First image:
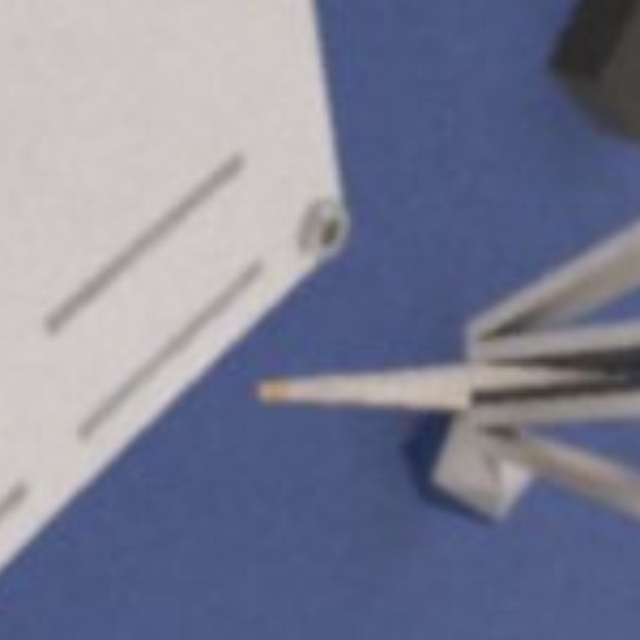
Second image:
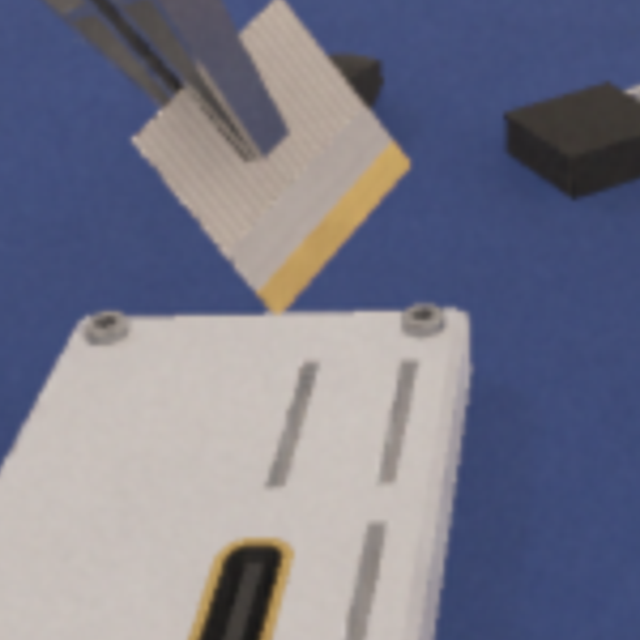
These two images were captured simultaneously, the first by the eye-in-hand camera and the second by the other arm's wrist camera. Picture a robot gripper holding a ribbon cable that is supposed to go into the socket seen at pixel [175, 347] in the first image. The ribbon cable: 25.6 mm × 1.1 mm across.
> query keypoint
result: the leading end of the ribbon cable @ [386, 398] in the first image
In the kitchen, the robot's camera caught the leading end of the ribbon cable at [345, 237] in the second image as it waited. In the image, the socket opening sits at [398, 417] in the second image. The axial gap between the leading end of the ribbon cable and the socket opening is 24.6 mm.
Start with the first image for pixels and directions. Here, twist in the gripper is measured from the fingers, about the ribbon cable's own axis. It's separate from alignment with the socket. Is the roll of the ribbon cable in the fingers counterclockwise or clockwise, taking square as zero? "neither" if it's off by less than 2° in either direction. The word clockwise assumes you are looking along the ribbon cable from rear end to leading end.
neither
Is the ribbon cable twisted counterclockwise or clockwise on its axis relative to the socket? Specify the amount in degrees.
clockwise, 39.6°
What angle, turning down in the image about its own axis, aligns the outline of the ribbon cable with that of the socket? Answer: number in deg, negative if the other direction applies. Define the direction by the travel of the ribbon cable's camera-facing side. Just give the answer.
+39.6
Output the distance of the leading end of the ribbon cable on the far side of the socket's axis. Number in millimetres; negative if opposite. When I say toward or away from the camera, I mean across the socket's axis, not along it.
-4
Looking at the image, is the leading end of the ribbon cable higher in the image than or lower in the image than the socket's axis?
higher
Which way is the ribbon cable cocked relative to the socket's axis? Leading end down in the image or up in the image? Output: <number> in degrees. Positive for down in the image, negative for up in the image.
+16.7
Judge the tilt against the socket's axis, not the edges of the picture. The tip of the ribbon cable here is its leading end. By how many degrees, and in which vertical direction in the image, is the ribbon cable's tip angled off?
16.7° down
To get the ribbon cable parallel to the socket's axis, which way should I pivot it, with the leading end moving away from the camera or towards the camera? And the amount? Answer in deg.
towards, 27.6°
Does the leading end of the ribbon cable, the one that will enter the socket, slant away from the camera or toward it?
away
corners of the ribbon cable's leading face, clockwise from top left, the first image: [260, 384], [501, 398], [501, 411], [260, 398]
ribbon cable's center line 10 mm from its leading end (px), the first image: [461, 391]
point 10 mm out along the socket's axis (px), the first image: [258, 385]
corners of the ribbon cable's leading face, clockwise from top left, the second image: [406, 165], [411, 164], [279, 315], [274, 315]
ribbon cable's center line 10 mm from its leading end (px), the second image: [296, 175]
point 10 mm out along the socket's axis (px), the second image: [393, 346]
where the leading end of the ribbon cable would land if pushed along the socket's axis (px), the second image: [358, 415]
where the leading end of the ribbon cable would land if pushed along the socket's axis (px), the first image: [170, 303]
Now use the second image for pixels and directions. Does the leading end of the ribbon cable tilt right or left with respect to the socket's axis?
right
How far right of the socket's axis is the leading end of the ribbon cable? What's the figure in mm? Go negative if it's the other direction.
-5
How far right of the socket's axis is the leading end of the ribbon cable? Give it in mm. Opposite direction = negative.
-5
